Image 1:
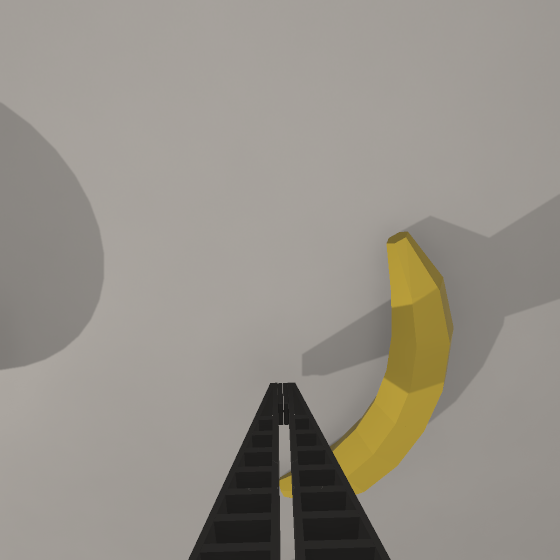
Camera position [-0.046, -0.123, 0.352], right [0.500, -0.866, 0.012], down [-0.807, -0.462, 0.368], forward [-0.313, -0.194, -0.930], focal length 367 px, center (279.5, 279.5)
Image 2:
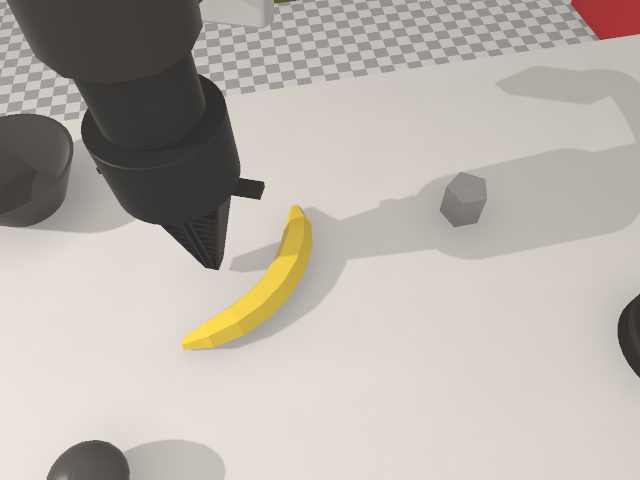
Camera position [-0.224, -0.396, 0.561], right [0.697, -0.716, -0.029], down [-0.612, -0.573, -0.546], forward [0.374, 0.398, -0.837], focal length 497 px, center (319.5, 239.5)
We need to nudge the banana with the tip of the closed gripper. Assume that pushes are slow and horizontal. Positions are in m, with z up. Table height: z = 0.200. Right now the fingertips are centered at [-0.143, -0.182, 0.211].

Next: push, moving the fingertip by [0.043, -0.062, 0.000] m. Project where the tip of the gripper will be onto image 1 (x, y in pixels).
[444, 382]

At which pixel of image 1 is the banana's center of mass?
[384, 403]

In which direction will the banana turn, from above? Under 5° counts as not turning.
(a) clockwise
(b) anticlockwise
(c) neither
a
